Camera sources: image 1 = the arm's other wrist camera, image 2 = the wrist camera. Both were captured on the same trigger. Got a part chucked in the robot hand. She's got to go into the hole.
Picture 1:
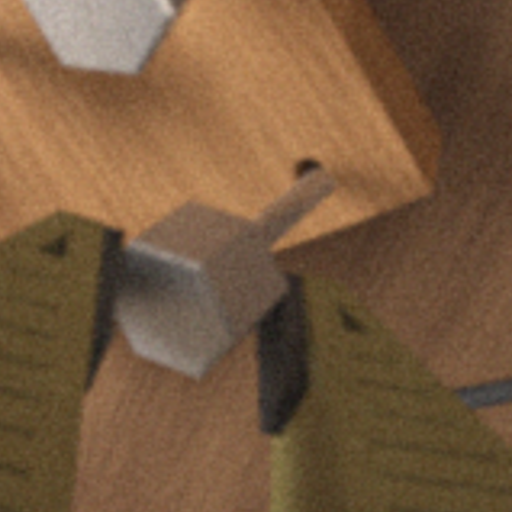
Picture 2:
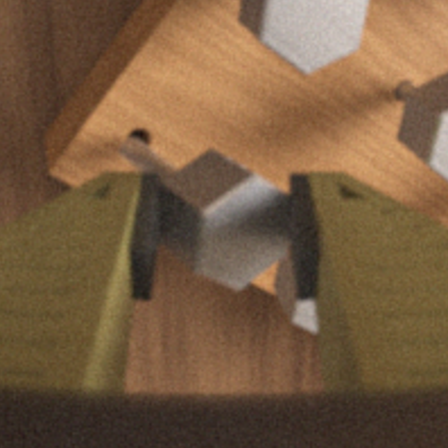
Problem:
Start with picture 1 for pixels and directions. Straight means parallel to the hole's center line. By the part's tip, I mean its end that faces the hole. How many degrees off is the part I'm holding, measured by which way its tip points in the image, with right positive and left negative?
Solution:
17°
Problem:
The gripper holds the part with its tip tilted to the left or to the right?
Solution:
The tip is tilted to the right.
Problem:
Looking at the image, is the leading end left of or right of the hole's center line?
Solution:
right
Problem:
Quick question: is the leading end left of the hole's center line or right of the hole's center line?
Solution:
right
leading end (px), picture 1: [320, 182]
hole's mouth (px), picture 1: [309, 172]
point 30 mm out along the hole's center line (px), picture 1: [251, 312]
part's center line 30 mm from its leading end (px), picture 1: [188, 293]
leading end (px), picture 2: [130, 148]
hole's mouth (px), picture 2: [139, 139]
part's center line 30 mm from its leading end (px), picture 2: [229, 222]
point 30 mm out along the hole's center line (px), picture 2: [177, 232]
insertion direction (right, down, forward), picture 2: [-0.27, -0.33, 0.90]
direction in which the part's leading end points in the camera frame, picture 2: [-0.54, -0.25, 0.80]
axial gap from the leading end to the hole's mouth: 2.0 mm
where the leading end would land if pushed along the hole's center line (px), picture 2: [128, 143]
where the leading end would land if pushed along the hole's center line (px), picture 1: [323, 174]
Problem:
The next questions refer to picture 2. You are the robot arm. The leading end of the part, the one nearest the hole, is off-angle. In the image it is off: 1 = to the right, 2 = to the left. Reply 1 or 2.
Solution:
2
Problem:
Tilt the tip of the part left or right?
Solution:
Right
